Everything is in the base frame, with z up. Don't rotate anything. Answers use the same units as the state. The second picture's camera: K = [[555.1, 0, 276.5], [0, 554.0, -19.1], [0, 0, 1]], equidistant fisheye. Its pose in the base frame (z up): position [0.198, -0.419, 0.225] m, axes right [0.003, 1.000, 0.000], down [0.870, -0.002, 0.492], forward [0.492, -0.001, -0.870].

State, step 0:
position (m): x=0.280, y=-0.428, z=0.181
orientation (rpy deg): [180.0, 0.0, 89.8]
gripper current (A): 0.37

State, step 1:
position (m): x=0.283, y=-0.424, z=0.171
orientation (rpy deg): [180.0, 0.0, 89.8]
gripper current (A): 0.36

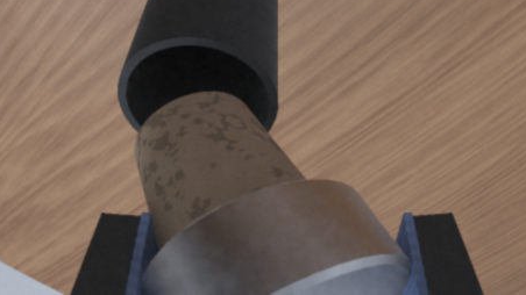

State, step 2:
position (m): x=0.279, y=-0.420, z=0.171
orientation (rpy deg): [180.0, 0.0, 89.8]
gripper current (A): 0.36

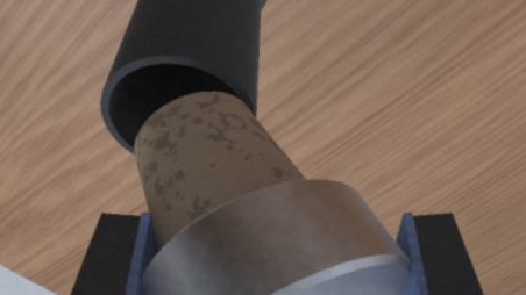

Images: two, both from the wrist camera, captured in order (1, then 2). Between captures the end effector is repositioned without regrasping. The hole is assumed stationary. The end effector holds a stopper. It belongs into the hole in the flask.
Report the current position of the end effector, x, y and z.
x=0.279, y=-0.420, z=0.171
